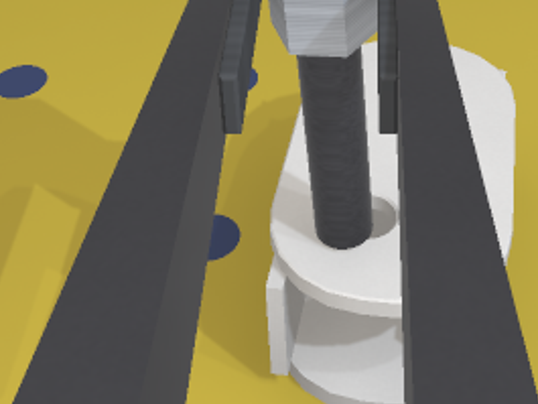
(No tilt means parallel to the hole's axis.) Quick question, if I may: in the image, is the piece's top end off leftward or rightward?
It is off 3° leftward.
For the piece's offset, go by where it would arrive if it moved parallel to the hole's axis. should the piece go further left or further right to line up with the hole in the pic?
further right
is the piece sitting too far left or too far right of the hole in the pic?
too far left
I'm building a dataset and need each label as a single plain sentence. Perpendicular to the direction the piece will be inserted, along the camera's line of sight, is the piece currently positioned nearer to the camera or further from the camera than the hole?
It is positioned nearer to the camera.
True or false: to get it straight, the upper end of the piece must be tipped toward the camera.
False
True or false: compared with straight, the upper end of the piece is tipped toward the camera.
True
